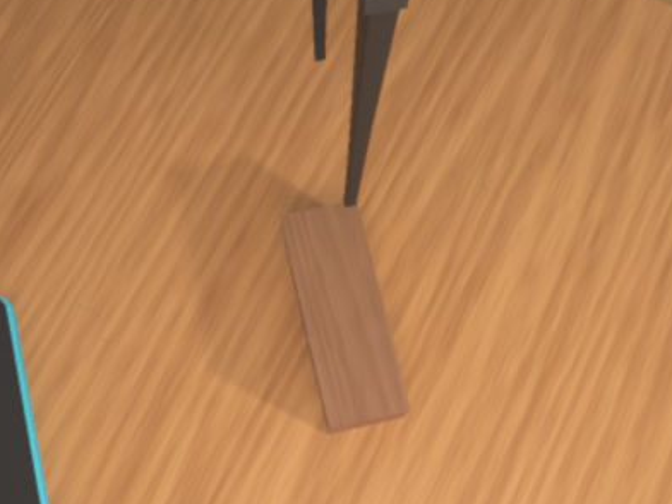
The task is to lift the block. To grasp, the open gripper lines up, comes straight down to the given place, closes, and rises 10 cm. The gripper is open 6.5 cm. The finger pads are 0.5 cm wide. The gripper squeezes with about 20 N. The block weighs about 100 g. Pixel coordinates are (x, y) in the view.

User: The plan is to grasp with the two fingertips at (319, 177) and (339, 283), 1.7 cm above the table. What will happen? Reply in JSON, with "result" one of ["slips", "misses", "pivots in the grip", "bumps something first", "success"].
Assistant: {"result": "bumps something first"}
